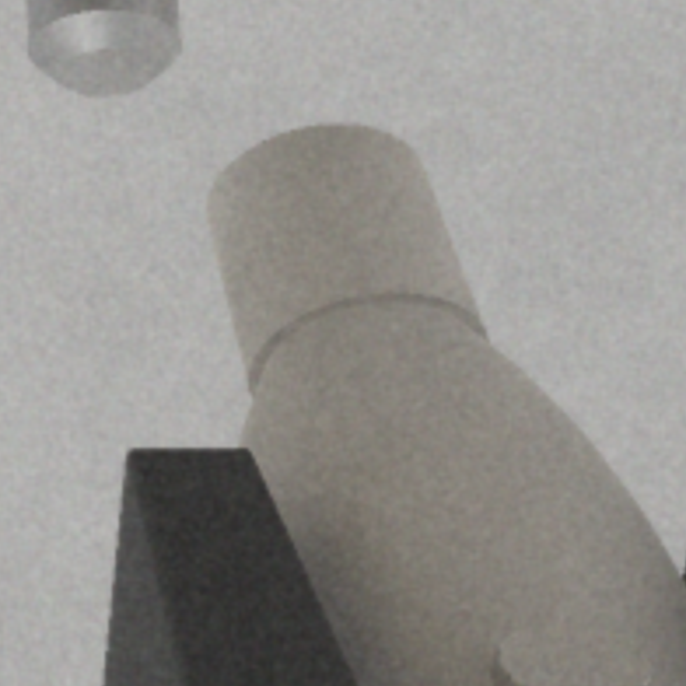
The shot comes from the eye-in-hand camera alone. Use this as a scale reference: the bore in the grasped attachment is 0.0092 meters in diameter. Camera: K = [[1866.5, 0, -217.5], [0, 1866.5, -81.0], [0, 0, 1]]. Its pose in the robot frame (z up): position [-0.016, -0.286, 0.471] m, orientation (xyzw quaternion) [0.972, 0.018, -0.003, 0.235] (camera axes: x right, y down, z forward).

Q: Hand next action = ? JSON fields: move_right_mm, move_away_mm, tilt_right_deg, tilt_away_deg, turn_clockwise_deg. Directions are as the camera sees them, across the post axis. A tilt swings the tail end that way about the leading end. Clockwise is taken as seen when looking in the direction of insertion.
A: {"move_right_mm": -11.4, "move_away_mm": -11.4, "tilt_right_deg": -7, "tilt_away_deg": 14, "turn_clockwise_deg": 0}
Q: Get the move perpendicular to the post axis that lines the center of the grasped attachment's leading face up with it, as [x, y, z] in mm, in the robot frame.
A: [-13.9, 7.3, 3.7]
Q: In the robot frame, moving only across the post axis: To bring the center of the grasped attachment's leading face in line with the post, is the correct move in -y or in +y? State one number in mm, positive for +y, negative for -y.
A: 7.3
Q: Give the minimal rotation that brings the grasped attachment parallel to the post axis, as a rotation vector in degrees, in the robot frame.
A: [15, -3, -1]
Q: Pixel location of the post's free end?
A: [105, 73]
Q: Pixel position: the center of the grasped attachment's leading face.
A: [314, 195]
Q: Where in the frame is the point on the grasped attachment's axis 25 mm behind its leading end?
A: [431, 571]
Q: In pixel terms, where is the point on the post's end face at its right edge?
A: [155, 70]
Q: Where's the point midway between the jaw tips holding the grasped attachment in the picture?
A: [448, 649]
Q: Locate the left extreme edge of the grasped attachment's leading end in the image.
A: [204, 211]
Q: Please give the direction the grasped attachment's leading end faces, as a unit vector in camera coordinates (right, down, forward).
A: [-0.02, -0.65, 0.76]
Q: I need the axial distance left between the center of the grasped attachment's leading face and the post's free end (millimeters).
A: 3.1 mm
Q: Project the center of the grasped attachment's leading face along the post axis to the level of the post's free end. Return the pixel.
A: [308, 149]
